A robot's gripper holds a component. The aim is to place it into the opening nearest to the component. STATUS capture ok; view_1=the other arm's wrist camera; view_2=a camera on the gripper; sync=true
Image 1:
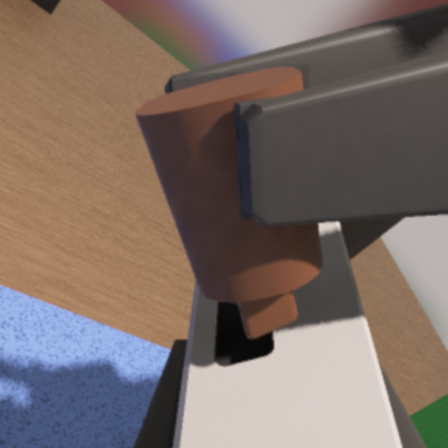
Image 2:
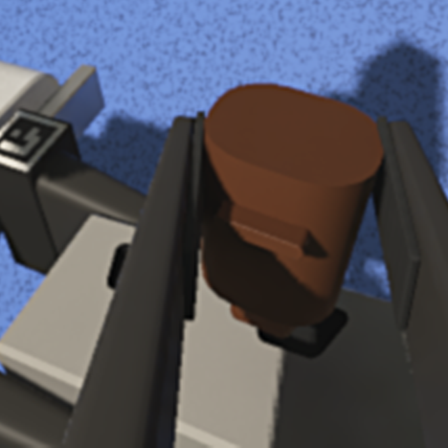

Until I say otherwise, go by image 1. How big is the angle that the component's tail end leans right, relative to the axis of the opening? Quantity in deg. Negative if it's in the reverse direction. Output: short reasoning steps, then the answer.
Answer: Tip at [269, 309]
30 mm back along its center line: [225, 123]
If it were straight, that would be at [281, 131]
The difference has a component of 57.5 px left
At about 7.65 px/mm, that's 57.5 / 7.65 = 7.5 mm
Its tail end leans asin(7.5 / 30) = 14° that way, so its tip points right
=> -14
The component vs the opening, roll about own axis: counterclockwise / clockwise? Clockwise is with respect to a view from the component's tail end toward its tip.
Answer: counterclockwise
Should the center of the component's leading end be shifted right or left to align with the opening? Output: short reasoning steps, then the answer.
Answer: Tip at [269, 309], opening at [244, 329]
Gap along the axis ≈ 7.4 mm
Pushed straight in, it lands at [267, 342]
Its miss has a component of 23.1 px right
Scale that way ≈ 5.95 px/mm
Offset = 23.1 / 5.95 = 3.9 mm
=> left
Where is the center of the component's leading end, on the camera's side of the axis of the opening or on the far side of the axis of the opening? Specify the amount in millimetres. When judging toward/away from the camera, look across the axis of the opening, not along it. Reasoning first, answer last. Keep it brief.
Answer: Image 1: tip at [269, 309], opening at [244, 329]
Image 2: tip at [265, 310], opening at [295, 323]
Let g be the gap along the axis, d the offset away from image 1's camera, and s the offset to the right in image 1
s ≈ 3.9 mm
In image 1 it looks 3.2 mm out along the axis: 0.7 g + 0.72 d - 0.02 s = 3.2
In image 2 it looks 2.8 mm out along the axis: 0.56 g - 0.48 d - 0.67 s = 2.8
Solving: g = 7.4 mm, d = -2.6 mm
=> camera's side, 2.6 mm
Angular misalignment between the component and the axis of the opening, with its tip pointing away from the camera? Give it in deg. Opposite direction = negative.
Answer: -11
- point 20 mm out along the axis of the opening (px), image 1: [247, 233]
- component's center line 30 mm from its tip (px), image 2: [290, 155]
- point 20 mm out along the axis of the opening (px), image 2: [277, 242]
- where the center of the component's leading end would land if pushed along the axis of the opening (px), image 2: [272, 338]
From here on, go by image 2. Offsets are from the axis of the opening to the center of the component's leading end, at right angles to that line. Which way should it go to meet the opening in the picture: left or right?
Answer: Right
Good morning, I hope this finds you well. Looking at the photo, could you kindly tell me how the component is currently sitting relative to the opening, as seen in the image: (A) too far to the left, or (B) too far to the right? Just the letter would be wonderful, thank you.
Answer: A
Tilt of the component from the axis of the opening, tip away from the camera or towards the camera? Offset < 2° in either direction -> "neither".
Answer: towards
